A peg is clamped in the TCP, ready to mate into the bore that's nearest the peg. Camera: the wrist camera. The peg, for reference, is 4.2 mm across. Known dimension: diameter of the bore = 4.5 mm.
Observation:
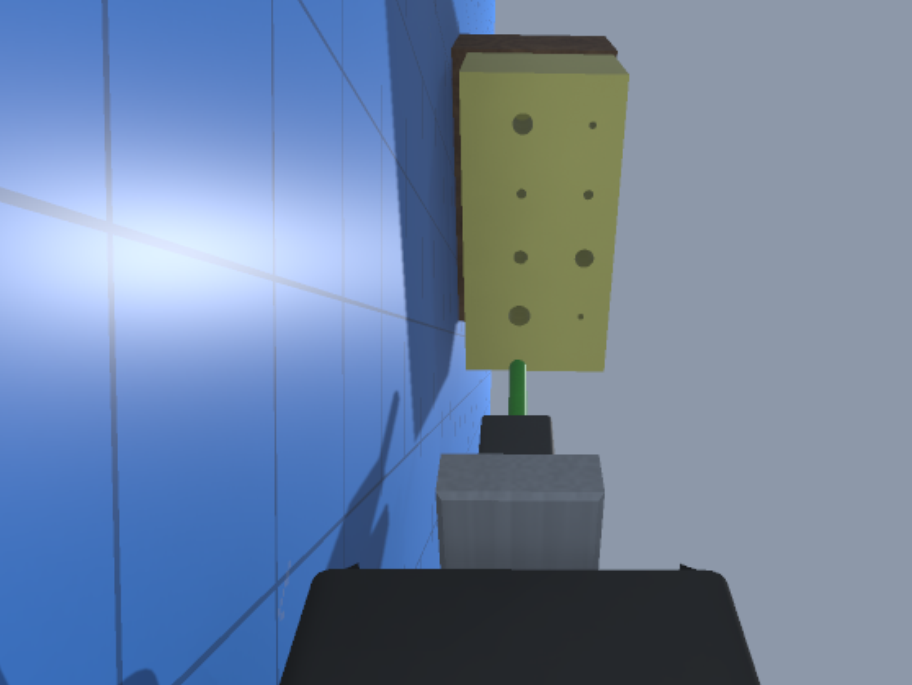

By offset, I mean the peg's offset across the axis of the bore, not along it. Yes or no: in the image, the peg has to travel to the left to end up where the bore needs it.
No

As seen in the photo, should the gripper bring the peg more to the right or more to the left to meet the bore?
It should bring it more to the right.

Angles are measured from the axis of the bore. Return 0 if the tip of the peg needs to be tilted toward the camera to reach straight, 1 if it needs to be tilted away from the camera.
1
